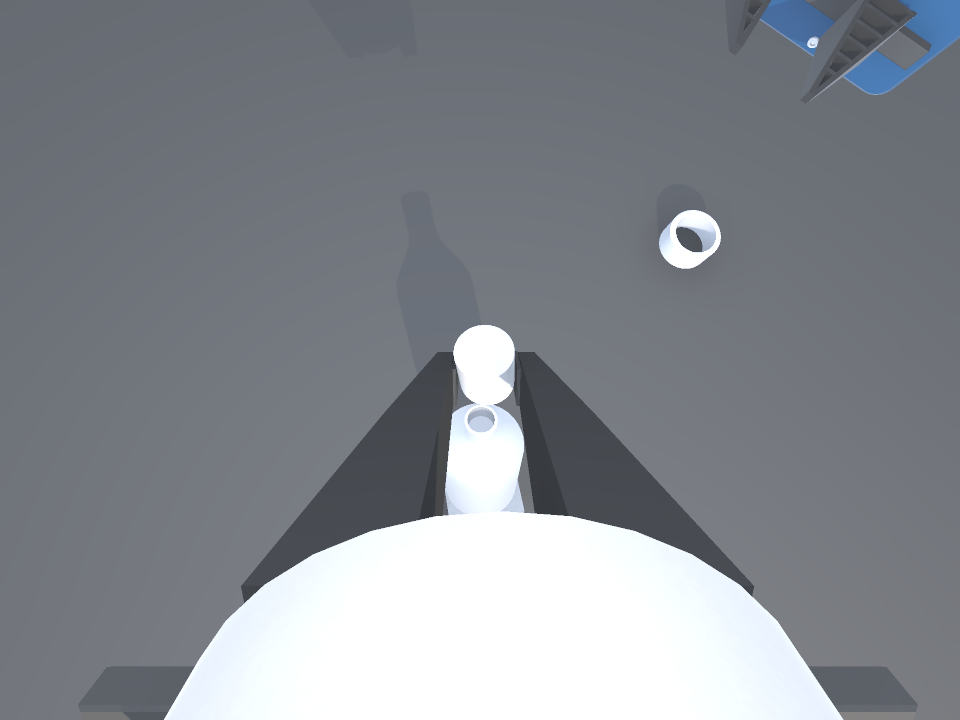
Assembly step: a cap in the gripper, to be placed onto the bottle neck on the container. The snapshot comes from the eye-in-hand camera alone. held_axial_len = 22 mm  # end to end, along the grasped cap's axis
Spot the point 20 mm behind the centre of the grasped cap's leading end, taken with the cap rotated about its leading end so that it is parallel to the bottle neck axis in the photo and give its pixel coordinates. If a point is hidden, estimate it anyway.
(488, 351)
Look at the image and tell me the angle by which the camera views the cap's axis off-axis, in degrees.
24°
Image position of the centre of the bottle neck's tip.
(481, 419)
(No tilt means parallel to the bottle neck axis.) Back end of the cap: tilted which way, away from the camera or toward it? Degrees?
Toward the camera, 3°
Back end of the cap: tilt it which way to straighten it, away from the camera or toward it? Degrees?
Away from the camera, 3°
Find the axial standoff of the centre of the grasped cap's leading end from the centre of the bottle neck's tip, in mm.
45.4 mm
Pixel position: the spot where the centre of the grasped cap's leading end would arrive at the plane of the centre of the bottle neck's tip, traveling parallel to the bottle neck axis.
(486, 427)
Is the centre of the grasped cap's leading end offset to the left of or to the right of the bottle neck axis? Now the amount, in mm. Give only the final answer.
right, 2.2 mm
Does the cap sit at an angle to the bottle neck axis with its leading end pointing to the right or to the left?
right
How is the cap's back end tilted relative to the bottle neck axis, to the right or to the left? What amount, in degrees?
left, 3°
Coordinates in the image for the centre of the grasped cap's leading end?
(487, 379)
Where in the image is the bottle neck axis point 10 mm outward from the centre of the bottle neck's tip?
(481, 410)
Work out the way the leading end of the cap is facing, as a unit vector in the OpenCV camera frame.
[0.06, 0.44, 0.90]
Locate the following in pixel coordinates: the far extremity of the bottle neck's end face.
(481, 404)
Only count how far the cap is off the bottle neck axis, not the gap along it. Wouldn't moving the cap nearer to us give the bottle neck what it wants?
No
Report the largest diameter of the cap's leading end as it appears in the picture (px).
55 px
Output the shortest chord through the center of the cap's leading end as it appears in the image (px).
50 px
